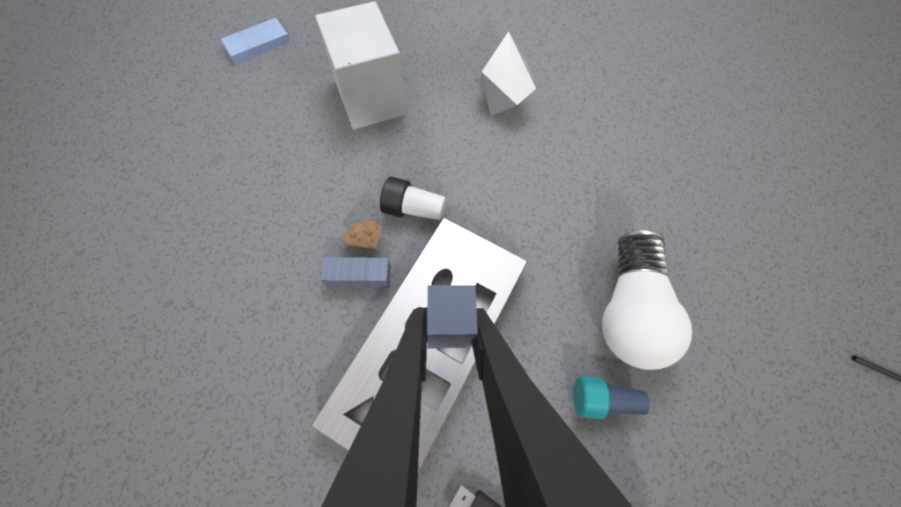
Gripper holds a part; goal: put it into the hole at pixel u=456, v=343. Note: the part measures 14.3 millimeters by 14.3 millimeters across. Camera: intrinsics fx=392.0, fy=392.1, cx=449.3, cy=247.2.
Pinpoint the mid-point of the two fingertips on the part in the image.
(448, 319)
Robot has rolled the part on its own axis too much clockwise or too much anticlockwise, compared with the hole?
anticlockwise
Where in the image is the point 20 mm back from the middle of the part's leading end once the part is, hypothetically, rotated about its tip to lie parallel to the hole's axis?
(447, 317)
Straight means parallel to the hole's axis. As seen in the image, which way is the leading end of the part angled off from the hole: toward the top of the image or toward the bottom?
top
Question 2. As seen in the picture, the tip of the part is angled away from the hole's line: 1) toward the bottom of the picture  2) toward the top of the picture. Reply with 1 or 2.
2
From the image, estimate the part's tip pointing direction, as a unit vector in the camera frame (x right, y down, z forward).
[-0.05, 0.34, 0.94]
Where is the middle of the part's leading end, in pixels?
(446, 328)
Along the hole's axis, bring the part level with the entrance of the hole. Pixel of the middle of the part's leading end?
(443, 353)
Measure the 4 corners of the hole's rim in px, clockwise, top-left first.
(451, 325), (474, 338), (461, 362), (437, 348)
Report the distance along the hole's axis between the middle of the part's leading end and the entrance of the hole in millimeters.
Unclear when looking along the axis: about 50 to 73 mm. A look from the side would help.
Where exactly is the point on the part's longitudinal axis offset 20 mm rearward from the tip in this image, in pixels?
(448, 320)
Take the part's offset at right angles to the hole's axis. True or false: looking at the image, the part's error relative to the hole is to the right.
False
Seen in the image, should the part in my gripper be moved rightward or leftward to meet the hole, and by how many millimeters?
Rightward, 7.0 mm
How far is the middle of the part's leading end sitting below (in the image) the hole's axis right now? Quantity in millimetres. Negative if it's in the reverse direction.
5.2
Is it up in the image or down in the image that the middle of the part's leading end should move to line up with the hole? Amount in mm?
5.2 mm up
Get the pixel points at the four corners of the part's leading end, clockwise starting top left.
(427, 310), (464, 310), (465, 347), (427, 348)
